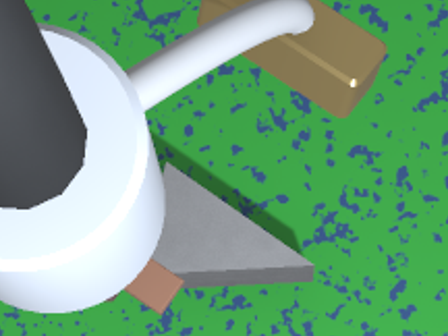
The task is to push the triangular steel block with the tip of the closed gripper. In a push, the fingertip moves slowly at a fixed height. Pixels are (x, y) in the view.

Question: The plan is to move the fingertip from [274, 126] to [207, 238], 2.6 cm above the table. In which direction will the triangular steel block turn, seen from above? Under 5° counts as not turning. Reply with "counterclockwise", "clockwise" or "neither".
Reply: neither
